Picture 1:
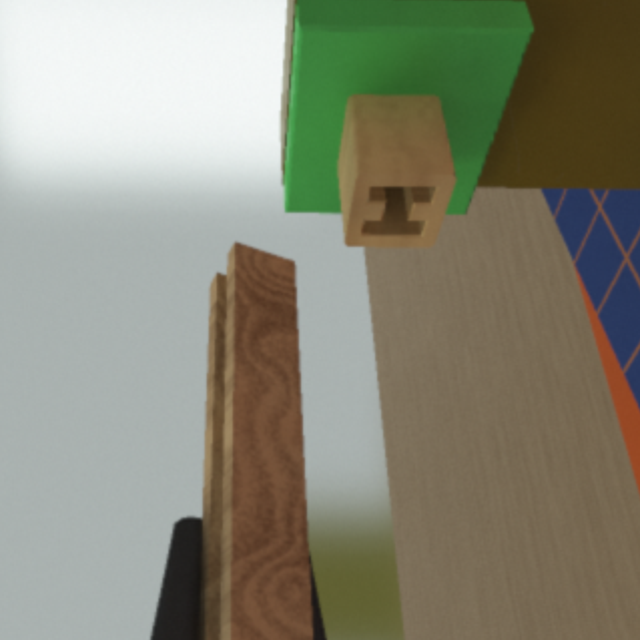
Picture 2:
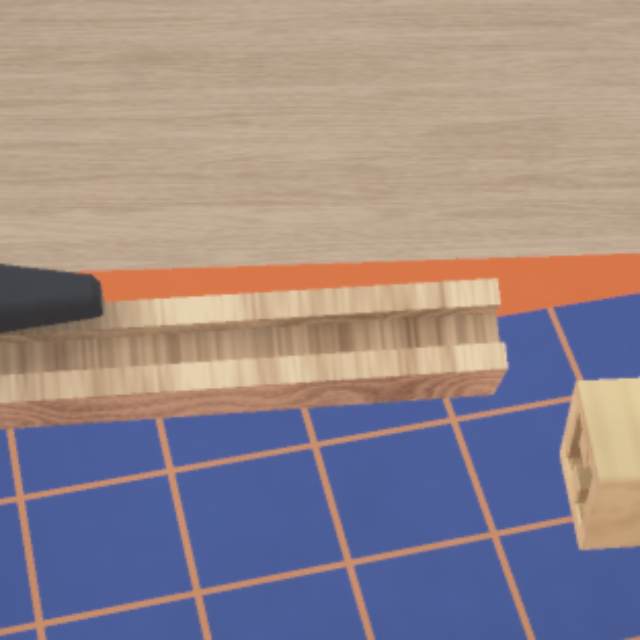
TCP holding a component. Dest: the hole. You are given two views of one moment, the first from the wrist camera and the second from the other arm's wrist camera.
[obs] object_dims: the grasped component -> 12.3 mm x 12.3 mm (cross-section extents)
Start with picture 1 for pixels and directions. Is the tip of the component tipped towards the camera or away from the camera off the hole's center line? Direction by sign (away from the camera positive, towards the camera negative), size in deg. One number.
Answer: +1
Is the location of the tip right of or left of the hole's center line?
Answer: Left
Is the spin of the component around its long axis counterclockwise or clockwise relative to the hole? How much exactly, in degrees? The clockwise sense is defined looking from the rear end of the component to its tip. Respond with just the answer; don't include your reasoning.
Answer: 23° clockwise
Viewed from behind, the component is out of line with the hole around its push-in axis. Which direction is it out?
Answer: Clockwise
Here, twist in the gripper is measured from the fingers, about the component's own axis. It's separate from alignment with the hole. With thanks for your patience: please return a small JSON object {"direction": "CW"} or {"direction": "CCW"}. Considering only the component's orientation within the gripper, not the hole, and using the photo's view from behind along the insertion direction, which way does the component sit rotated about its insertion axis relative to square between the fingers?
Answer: {"direction": "CW"}
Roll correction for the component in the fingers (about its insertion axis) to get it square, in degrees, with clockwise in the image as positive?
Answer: -23°
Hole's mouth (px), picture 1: [397, 212]
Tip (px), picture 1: [251, 272]
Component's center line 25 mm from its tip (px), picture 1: [252, 379]
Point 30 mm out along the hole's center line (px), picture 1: [414, 330]
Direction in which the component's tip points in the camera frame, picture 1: [0.00, -0.86, 0.51]
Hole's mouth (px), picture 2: [578, 466]
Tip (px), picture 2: [495, 338]
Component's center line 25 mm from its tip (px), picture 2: [310, 350]
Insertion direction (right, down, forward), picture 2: [0.99, -0.07, 0.11]
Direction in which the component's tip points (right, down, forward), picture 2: [0.99, -0.08, 0.13]
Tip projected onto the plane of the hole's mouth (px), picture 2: [608, 332]
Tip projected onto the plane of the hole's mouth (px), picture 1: [251, 214]
